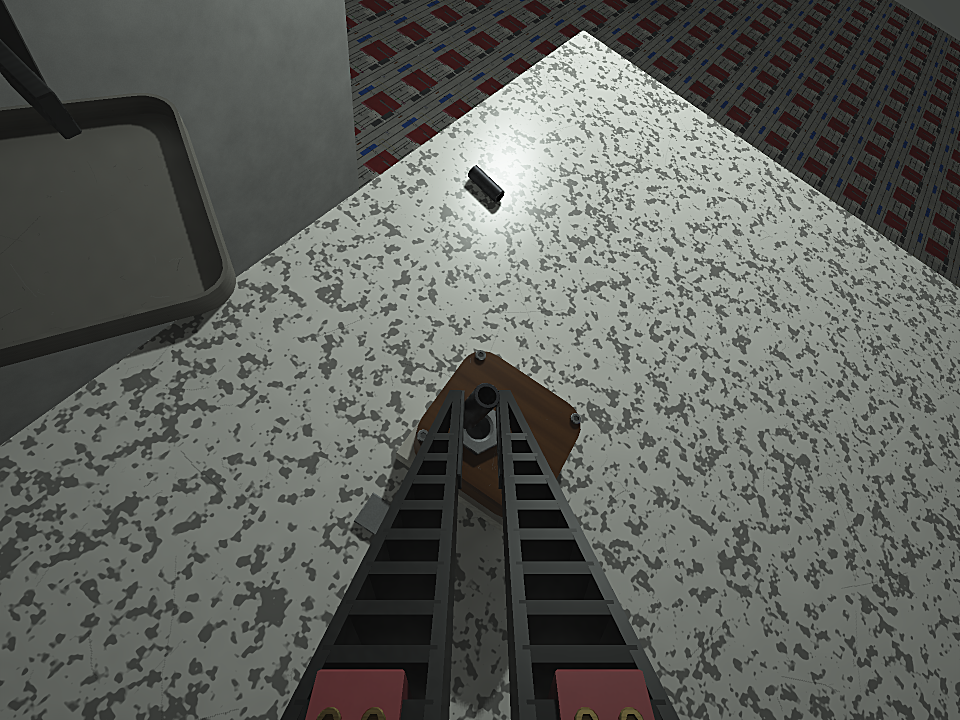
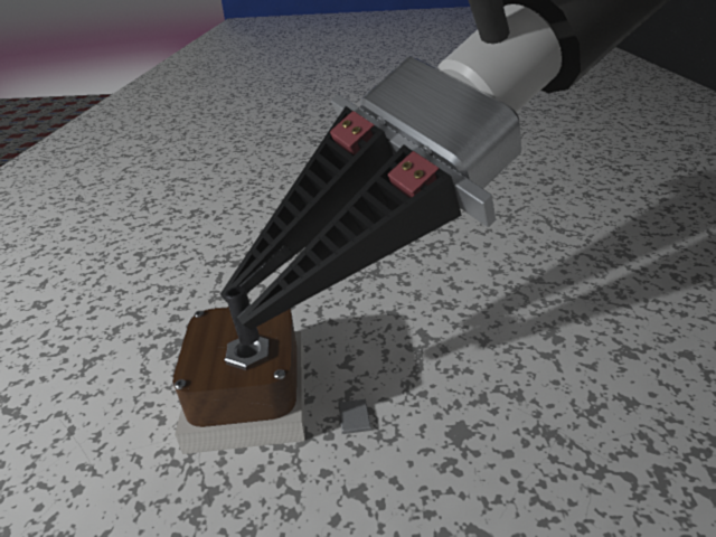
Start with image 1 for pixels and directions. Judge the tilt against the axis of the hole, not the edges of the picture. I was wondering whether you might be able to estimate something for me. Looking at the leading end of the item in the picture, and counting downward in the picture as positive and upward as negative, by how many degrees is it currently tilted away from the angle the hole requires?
+2°

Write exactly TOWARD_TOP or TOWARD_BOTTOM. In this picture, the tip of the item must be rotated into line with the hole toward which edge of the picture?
TOWARD_TOP

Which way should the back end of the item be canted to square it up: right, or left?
It should be canted left.

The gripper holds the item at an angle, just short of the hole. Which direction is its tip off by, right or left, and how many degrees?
Left, 6 degrees

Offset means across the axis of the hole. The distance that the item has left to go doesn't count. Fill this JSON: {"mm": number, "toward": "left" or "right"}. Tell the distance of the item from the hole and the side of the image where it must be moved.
{"mm": 7.7, "toward": "right"}

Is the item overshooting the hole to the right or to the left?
left

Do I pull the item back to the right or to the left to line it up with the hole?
right
